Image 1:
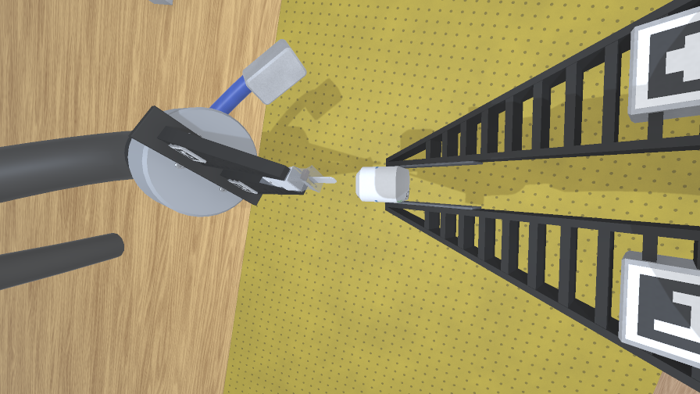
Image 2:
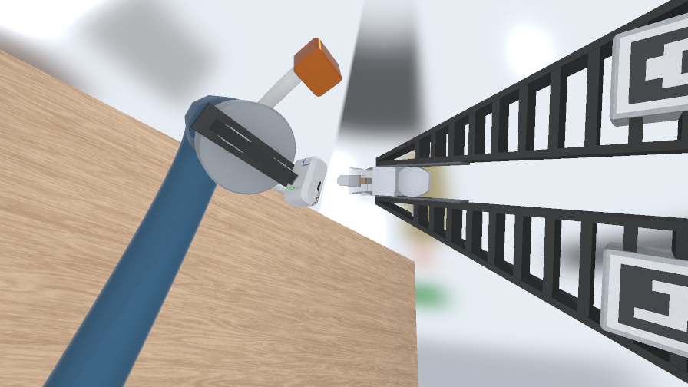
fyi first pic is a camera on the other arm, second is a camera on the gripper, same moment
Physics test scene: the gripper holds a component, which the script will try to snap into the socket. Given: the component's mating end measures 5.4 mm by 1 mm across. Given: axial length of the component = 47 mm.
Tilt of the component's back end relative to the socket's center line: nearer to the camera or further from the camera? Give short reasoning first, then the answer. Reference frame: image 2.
If it were straight, the component would be seen about 51° from end-on
It's seen about 46° from end-on
Its back end leans 51 - 46 = 5° nearer to the camera, so its tip points further from the camera
Answer: nearer
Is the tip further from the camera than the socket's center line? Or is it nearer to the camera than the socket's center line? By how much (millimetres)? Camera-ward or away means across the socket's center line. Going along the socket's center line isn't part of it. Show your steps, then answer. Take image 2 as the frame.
Image 2: tip at [337, 180], socket at [318, 185]
Image 1: tip at [334, 179], socket at [367, 188]
Let g be the gap along the axis, d the offset away from image 2's camera, and s the offset downward in image 2
s ≈ -1.3 mm
In image 2 it looks 9.5 mm out along the axis: 0.73 g + 0.69 d = 9.5
In image 1 it looks -3.9 mm across the axis (down is positive): 0.84 d + 0.54 s = -3.9
Solving: g = 16.6 mm, d = -3.8 mm
Answer: nearer, 3.8 mm
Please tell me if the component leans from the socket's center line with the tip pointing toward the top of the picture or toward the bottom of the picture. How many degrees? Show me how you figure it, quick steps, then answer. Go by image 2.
Tip at [337, 180]
30 mm back along its center line: [389, 181]
If it were straight, that would be at [392, 172]
The difference has a component of 8.6 px toward the bottom of the picture
At about 2.4 px/mm, that's 8.6 / 2.4 = 3.6 mm
Its back end leans asin(3.6 / 30) = 7° that way, so its tip points toward the top of the picture
Answer: up, 7°
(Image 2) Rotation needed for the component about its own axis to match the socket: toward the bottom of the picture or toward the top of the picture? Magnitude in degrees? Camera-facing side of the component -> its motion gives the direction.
up, 28°
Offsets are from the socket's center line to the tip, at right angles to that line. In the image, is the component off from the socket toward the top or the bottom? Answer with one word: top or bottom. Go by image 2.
top
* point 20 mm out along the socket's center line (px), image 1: [327, 188]
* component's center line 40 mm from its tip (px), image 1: [275, 178]
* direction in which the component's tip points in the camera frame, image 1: [0.85, 0.04, -0.53]
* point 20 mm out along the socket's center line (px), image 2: [347, 181]
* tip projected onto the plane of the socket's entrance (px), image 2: [313, 184]
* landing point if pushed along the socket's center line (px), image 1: [368, 179]
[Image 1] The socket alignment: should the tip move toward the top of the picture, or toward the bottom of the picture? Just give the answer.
down
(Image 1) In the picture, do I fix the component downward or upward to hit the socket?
Fix it downward in the picture.
